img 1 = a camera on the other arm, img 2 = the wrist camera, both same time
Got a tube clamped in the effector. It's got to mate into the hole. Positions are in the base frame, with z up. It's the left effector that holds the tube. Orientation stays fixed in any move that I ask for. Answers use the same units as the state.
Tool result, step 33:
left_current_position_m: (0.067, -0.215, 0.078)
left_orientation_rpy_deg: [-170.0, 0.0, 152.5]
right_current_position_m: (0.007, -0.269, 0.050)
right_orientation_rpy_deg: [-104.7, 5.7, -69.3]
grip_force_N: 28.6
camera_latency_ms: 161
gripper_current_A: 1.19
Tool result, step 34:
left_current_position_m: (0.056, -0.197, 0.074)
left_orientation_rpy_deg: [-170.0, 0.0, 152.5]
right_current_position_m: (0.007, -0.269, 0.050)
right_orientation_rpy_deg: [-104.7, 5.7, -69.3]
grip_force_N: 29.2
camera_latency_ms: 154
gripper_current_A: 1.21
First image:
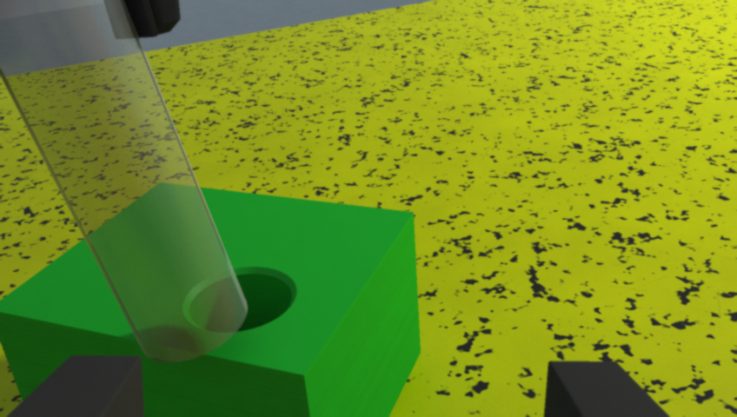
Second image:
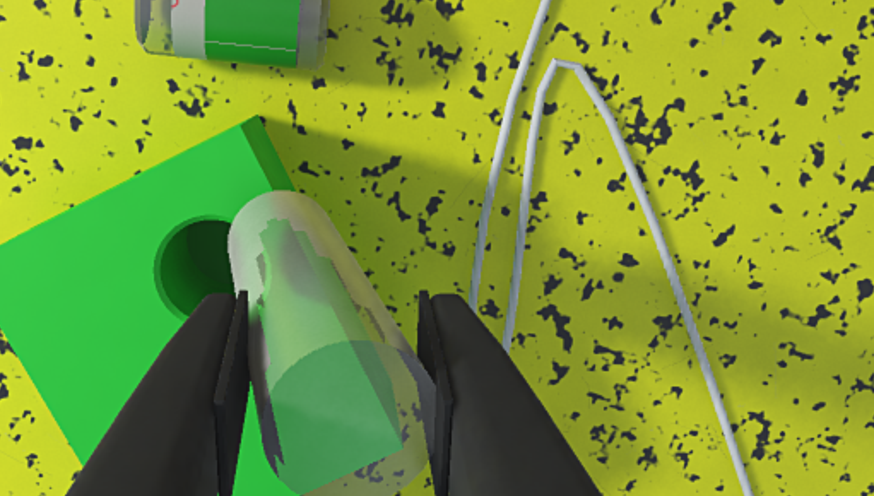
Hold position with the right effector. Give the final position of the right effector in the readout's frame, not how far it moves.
(0.007, -0.269, 0.050)
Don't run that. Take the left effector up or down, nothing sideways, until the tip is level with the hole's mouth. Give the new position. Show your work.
Now at (0.056, -0.197, 0.074)
Move by (0.000, 0.000, -0.005)
x: 0.056 + 0.000 = 0.056
y: -0.197 + 0.000 = -0.197
z: 0.074 - 0.005 = 0.069
Answer: (0.056, -0.197, 0.069)
